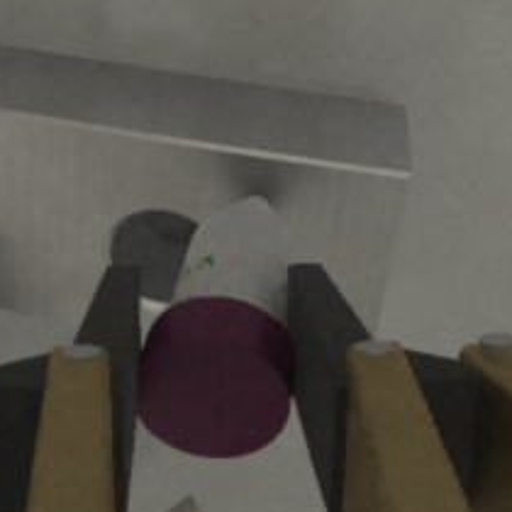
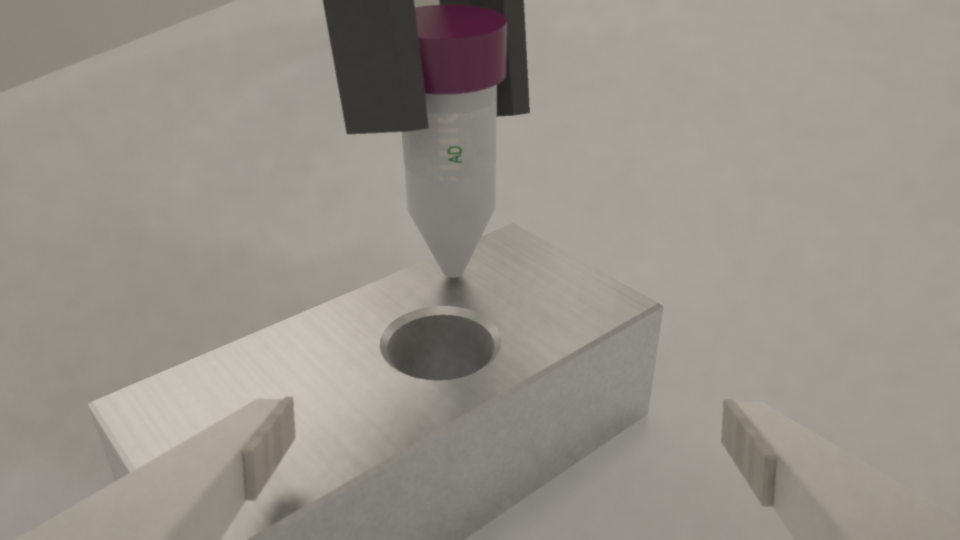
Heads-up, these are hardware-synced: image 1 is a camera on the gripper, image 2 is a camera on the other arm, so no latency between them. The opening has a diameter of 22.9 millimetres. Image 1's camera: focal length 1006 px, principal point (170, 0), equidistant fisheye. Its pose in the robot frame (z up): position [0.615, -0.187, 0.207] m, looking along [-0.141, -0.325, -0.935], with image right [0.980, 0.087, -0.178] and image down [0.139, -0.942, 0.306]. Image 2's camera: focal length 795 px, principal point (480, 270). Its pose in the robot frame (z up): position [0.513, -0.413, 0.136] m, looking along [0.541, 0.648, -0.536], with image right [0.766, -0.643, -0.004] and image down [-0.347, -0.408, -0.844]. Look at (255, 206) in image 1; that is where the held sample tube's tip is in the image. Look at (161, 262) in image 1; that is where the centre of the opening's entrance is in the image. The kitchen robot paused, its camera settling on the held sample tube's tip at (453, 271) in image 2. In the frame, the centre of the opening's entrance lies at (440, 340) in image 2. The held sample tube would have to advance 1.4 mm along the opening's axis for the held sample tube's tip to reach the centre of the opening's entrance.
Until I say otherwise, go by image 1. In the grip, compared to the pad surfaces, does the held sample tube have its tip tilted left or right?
right
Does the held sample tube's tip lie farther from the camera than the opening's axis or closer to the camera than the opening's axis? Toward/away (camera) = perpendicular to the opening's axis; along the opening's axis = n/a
closer
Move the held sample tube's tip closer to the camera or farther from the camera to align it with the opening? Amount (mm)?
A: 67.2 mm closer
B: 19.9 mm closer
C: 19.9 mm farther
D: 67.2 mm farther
C
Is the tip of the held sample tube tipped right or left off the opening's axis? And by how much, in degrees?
0.5 deg right
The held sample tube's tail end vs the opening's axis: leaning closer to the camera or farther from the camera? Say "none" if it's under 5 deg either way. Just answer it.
none
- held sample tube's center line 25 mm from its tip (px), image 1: (239, 276)
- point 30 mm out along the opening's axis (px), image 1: (131, 348)
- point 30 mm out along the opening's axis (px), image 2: (435, 215)
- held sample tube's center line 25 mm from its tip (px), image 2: (450, 176)
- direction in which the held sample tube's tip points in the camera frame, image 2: [0.01, 0.84, 0.55]
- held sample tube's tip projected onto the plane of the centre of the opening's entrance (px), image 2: (453, 276)
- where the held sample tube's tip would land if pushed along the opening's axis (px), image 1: (256, 203)
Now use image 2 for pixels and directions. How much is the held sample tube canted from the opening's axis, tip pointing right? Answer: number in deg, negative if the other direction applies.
0.2
